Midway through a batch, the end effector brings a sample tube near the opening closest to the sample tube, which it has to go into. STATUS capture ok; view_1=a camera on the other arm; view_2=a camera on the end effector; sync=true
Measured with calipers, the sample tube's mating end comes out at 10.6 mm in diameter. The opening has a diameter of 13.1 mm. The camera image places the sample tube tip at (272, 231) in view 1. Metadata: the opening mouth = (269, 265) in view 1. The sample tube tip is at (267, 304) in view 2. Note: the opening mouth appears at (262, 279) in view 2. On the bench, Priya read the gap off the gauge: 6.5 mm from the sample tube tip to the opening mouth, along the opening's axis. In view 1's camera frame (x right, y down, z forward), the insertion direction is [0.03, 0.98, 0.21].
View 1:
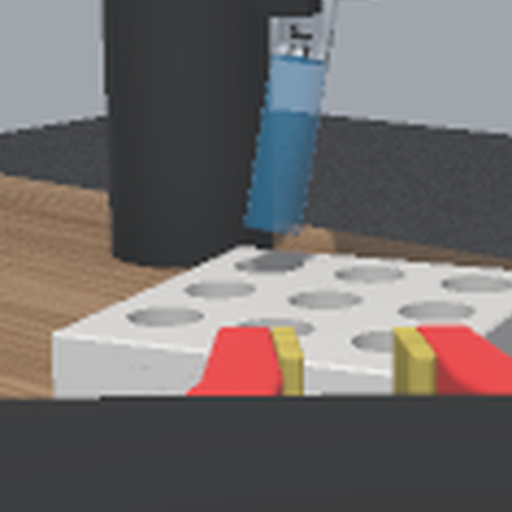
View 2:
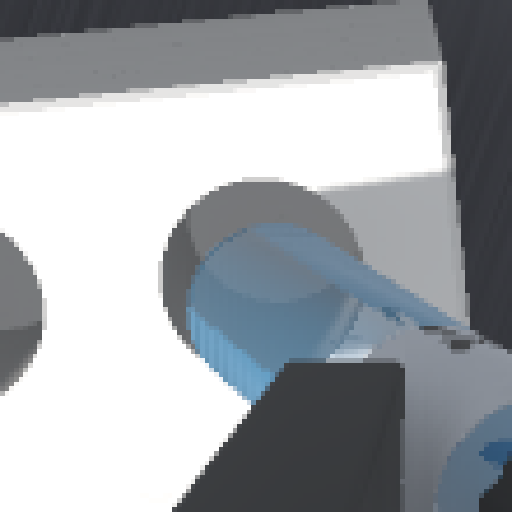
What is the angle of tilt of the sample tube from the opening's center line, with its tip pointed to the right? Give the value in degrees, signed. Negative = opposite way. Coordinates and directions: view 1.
-10
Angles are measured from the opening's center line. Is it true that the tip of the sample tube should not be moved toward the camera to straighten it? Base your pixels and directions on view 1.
Yes
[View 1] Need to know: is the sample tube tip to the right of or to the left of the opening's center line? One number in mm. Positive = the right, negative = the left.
+0.7
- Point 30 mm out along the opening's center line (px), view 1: (266, 108)
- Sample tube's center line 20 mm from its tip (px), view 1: (289, 127)
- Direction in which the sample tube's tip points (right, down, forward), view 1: [-0.16, 0.99, -0.01]
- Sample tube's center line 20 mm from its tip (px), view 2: (360, 373)
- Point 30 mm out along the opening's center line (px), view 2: (243, 369)
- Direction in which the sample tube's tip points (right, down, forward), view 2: [-0.36, -0.21, 0.91]
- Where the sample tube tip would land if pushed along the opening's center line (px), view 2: (270, 287)
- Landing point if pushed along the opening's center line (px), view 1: (272, 265)
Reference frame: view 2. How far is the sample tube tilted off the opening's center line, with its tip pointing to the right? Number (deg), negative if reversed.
-17
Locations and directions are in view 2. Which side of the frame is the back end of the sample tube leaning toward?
Right
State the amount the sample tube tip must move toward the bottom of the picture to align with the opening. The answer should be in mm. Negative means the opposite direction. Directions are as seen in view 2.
-0.5
